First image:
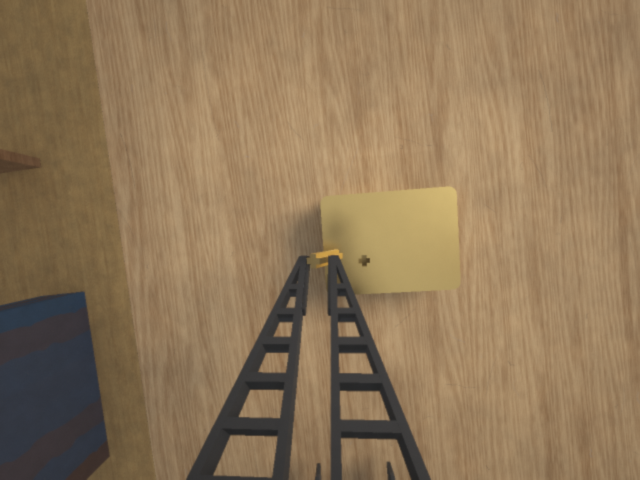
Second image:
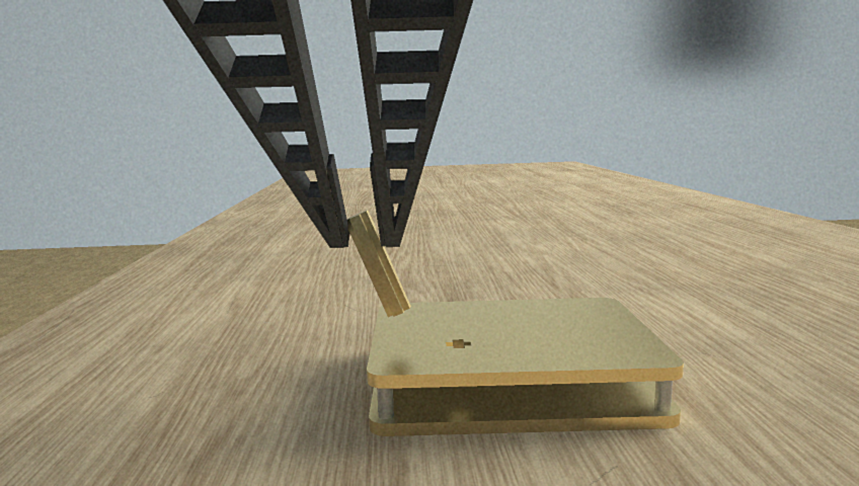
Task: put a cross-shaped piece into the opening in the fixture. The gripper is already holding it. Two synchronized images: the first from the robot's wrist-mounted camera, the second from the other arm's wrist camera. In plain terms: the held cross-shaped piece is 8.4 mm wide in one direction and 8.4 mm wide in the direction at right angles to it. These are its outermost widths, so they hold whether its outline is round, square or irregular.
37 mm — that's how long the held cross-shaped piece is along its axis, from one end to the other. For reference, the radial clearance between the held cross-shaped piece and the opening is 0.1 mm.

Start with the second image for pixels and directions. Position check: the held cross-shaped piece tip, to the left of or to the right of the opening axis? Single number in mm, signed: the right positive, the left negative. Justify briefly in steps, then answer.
Tip at (399,311), opening at (458,343)
Gap along the axis ≈ 10.2 mm
Pushed straight in, it lands at (400,339)
Its miss has a component of 58.0 px to the left
Scale that way ≈ 2.86 px/mm
Offset = 58.0 / 2.86 = 20.3 mm
So: -20.3
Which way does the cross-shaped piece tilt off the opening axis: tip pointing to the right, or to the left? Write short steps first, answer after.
Tip at (399,311)
30 mm back along its center line: (364,233)
If it were straight, that would be at (396,227)
The difference has a component of 32.4 px to the left
At about 2.92 px/mm, that's 32.4 / 2.92 = 11.1 mm
Its back end leans asin(11.1 / 30) = 22° that way, so its tip points to the right
So: Right
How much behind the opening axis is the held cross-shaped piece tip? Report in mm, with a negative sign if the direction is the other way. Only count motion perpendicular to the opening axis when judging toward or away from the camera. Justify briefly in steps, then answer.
Tip at (399,311), opening at (458,343)
Gap along the axis ≈ 10.2 mm
Pushed straight in, it lands at (400,339)
Its miss has a component of 6.1 px away from the viewer
Scale that way ≈ 1.01 px/mm
Offset = 6.1 / 1.01 = 6.0 mm
So: +6.0
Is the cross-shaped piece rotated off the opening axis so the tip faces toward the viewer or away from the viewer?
Toward
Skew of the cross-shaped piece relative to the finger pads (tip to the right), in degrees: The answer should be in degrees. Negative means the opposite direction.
+22
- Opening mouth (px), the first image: (364,260)
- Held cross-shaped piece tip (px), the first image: (336,255)
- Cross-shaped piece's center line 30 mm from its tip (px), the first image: (318,259)
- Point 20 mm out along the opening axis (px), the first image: (367,264)
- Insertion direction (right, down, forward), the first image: [0.07, -0.05, 1.00]
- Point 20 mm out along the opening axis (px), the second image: (457,287)
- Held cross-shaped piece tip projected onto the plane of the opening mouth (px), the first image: (336,254)
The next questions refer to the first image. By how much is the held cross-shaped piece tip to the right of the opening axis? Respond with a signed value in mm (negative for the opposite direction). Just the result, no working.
-20.6
